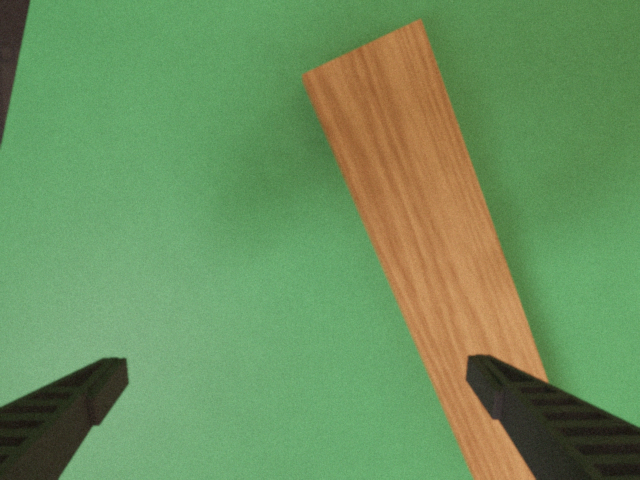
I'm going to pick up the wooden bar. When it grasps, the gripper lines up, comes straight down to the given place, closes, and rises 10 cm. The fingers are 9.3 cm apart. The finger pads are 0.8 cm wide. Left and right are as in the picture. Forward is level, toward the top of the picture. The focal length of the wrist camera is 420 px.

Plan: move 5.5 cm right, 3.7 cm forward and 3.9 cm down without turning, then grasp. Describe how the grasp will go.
It's held firmly, and lifts cleanly.
